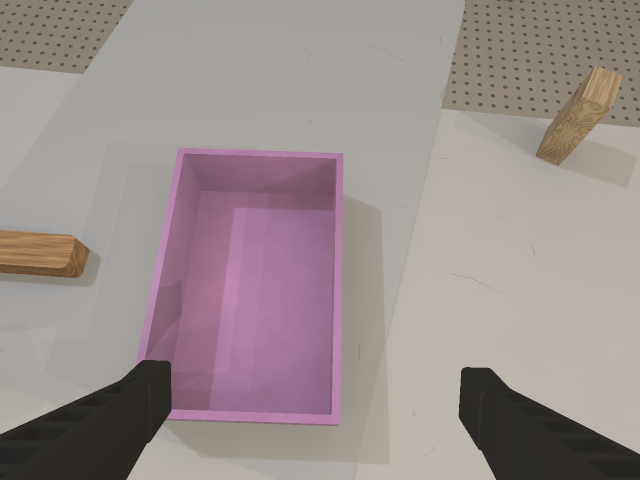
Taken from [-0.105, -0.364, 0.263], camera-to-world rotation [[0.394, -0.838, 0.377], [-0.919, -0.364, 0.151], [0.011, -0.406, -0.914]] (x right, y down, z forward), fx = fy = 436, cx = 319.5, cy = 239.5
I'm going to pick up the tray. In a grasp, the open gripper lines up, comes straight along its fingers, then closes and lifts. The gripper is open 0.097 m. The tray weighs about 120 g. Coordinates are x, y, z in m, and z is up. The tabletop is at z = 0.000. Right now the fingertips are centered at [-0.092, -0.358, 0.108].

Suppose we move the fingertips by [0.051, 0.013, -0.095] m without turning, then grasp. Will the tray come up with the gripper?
Yes.
